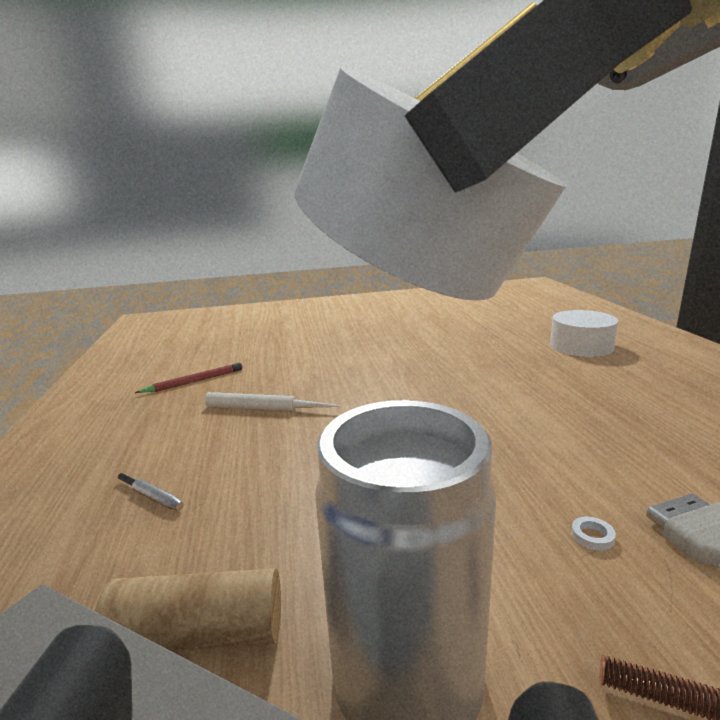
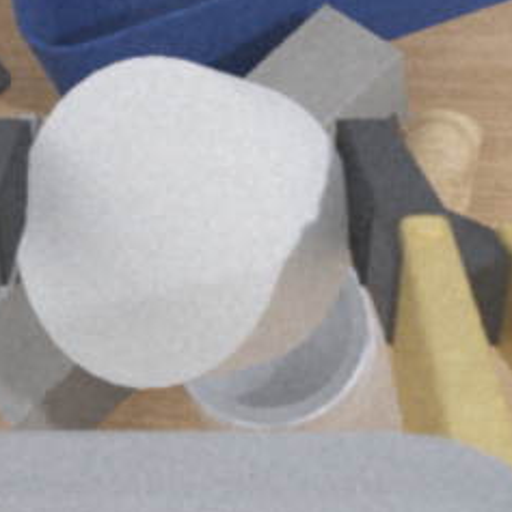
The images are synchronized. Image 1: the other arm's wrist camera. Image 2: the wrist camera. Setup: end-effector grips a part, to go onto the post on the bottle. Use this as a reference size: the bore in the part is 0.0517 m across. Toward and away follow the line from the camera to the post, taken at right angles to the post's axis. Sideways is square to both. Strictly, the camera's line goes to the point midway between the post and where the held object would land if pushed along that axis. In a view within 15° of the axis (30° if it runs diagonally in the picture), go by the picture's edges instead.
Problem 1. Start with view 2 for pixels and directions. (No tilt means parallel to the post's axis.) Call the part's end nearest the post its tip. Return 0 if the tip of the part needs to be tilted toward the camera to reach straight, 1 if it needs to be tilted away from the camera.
0

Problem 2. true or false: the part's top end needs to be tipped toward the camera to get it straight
false

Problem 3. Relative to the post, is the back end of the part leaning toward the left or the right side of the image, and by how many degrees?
Toward the left side, 26 degrees

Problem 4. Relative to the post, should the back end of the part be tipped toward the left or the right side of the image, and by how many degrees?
Toward the right side, 26 degrees
